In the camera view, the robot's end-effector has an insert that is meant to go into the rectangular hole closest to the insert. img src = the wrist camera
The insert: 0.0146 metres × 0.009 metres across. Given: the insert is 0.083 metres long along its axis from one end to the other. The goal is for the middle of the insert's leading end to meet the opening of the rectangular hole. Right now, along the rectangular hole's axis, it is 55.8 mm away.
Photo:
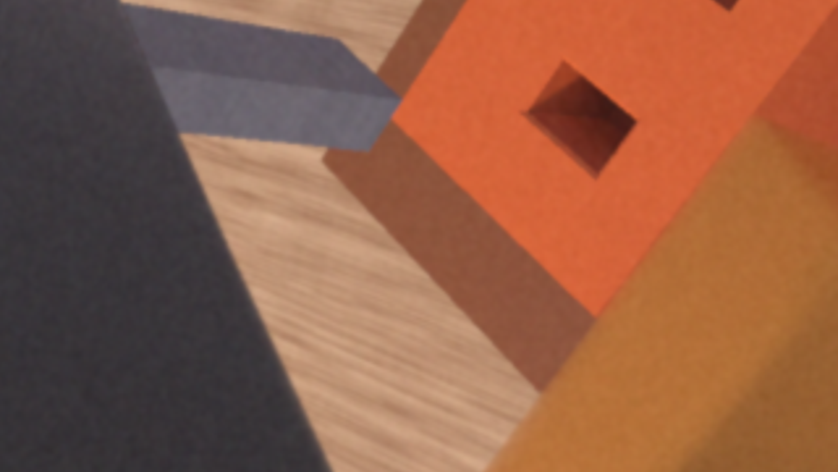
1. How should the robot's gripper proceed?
It's lined up and straight, so slide it straight in.

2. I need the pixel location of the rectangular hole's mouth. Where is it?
[578, 115]

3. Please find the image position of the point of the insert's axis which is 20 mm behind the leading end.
[260, 81]

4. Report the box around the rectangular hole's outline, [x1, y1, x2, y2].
[524, 58, 635, 174]

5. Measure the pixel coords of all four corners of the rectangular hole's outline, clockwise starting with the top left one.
[561, 58], [635, 120], [595, 174], [524, 111]

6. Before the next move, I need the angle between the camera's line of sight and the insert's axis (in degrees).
38.8

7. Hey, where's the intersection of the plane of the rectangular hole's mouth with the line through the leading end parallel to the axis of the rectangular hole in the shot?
[578, 115]

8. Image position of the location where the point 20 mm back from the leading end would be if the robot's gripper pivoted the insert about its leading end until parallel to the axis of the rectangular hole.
[258, 85]

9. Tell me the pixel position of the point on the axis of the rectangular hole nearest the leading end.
[356, 94]

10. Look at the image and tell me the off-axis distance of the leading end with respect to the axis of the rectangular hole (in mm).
0.0
